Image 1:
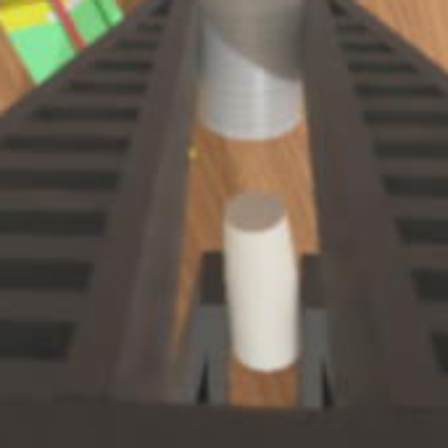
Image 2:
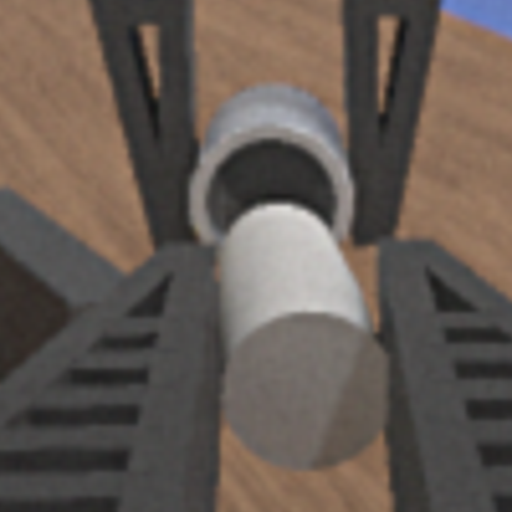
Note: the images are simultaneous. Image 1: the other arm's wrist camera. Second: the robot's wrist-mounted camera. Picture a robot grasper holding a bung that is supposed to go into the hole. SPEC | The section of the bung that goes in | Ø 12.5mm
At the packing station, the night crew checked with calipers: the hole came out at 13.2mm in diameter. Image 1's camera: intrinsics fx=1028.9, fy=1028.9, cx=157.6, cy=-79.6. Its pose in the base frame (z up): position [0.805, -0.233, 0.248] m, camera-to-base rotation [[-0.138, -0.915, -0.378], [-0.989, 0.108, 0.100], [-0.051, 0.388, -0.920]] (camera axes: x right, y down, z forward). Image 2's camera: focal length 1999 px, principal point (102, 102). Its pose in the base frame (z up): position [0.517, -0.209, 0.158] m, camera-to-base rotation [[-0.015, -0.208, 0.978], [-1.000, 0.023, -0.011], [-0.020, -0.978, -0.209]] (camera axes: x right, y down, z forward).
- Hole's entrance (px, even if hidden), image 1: (249, 114)
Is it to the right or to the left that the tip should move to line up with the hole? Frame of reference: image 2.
Left
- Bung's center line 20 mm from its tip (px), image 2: (296, 341)
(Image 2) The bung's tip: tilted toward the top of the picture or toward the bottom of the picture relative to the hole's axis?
Up
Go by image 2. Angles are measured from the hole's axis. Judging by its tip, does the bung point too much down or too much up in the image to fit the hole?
up
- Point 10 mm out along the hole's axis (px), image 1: (250, 169)
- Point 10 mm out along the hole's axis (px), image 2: (270, 222)
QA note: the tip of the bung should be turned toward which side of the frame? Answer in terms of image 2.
Right
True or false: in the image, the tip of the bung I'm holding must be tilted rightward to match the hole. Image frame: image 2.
True
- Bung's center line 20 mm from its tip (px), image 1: (262, 298)
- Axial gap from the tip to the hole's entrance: 19.1 mm
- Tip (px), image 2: (278, 258)
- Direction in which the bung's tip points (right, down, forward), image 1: [-0.12, -0.89, -0.43]
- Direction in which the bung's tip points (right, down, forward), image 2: [0.01, -0.26, 0.96]
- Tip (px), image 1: (254, 211)
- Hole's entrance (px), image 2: (271, 203)
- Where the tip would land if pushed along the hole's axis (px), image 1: (254, 110)
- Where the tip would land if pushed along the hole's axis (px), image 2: (278, 219)
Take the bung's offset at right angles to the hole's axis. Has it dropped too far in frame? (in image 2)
Yes
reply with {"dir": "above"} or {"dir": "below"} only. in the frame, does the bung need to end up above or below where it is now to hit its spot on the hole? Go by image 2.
{"dir": "above"}
